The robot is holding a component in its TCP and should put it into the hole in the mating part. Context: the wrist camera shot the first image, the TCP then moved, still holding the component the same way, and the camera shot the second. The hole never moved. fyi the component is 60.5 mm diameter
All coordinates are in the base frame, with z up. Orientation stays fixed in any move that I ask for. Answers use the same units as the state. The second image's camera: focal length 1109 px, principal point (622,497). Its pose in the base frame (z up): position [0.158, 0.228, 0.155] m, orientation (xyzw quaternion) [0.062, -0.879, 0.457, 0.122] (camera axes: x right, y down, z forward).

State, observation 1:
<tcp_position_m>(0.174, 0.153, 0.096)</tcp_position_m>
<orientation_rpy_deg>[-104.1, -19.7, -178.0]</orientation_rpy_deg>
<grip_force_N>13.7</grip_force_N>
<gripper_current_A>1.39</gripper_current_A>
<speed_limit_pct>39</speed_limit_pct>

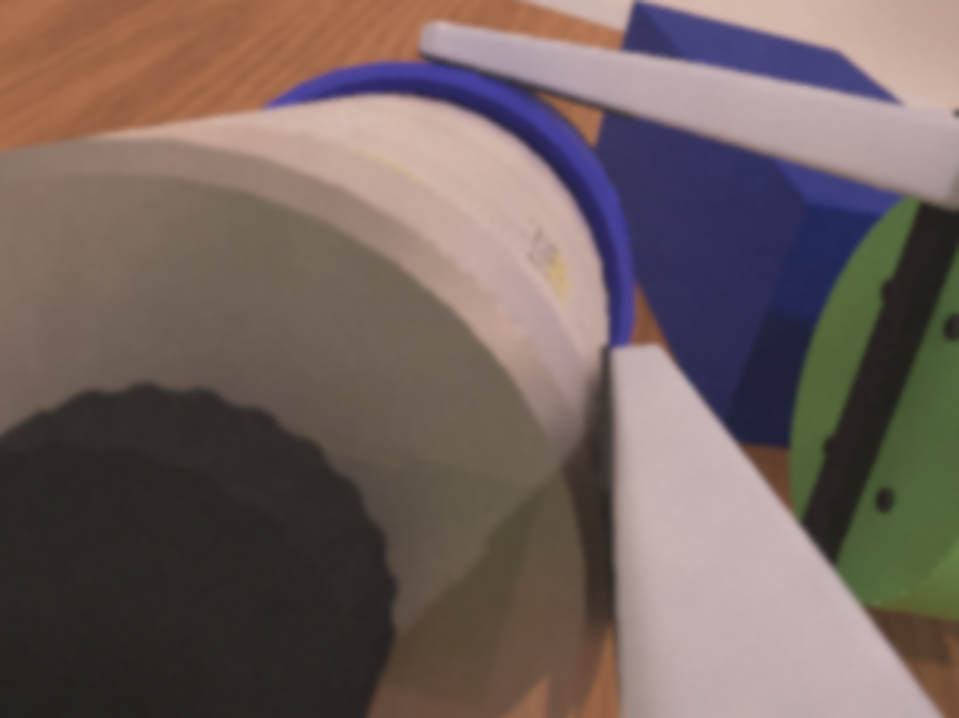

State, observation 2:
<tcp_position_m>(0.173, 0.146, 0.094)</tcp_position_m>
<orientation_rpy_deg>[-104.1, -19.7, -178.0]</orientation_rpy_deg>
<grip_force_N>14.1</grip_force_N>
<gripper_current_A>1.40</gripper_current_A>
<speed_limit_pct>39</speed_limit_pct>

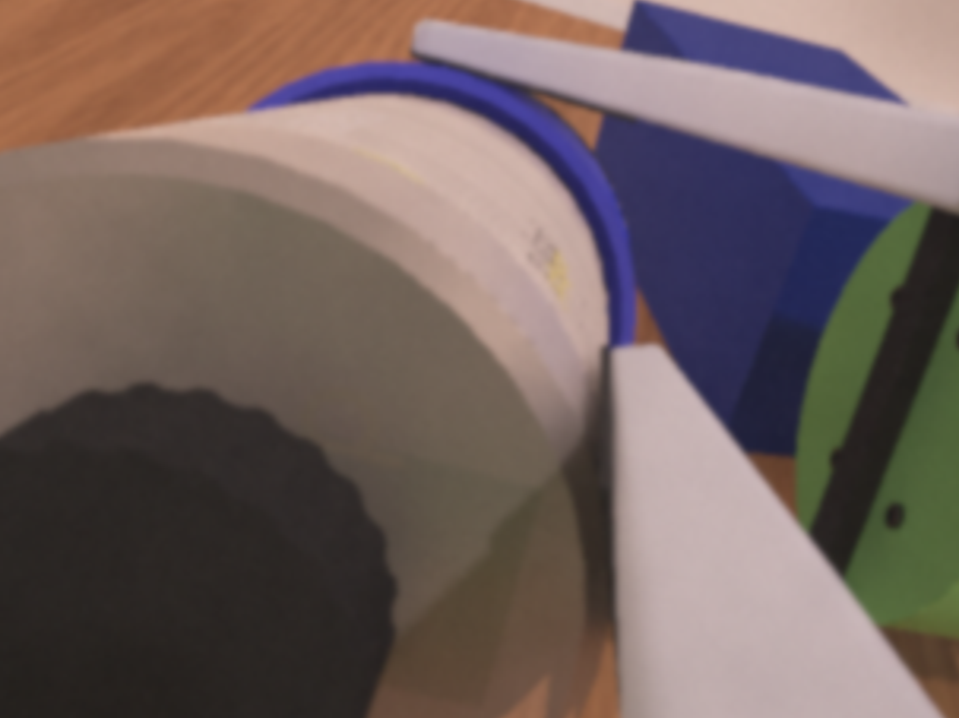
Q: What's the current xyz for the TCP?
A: (0.173, 0.146, 0.094)

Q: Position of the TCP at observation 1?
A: (0.174, 0.153, 0.096)

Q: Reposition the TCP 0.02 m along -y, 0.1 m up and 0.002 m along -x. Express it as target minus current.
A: (-0.002, -0.020, 0.100)

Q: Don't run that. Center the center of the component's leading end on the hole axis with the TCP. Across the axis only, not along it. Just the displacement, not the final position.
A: (0.000, 0.000, -0.001)
